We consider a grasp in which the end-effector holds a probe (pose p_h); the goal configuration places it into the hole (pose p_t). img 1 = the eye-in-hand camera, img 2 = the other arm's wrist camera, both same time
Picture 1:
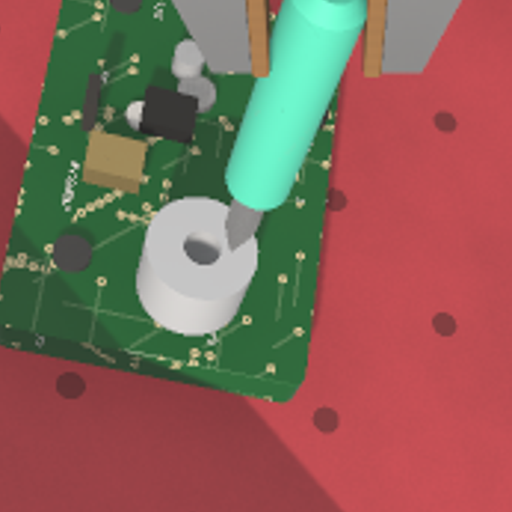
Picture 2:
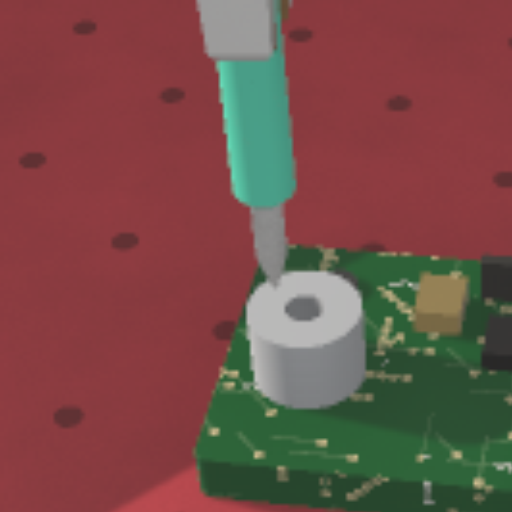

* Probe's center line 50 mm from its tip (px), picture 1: (304, 61)
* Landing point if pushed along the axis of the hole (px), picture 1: (223, 271)
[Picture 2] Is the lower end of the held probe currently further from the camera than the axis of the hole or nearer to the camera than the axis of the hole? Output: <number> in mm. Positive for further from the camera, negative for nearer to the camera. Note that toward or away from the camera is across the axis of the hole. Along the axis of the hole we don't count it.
-3.1
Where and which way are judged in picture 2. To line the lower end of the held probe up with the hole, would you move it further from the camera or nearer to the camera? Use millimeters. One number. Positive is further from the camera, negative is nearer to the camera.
3.1
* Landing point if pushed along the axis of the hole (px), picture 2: (279, 322)
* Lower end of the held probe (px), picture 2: (275, 287)
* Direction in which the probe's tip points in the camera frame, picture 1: [-0.26, 0.29, 0.92]
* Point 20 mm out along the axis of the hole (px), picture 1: (223, 187)
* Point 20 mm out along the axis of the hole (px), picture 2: (295, 219)
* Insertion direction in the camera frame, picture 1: [-0.26, 0.29, 0.92]
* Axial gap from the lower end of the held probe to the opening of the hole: 7.9 mm
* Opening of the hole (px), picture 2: (304, 308)
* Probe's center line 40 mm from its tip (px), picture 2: (254, 94)
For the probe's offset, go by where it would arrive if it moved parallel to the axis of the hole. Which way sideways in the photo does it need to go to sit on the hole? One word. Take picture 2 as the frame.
right
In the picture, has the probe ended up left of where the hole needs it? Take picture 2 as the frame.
Yes
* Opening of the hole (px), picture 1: (202, 248)
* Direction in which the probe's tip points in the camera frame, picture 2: [0.02, 0.71, 0.70]
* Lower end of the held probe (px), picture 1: (231, 249)
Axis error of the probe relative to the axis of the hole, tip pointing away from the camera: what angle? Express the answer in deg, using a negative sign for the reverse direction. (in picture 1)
0
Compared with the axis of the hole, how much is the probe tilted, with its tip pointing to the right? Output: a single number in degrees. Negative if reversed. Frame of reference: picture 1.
0
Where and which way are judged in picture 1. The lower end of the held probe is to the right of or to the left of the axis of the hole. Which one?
Right
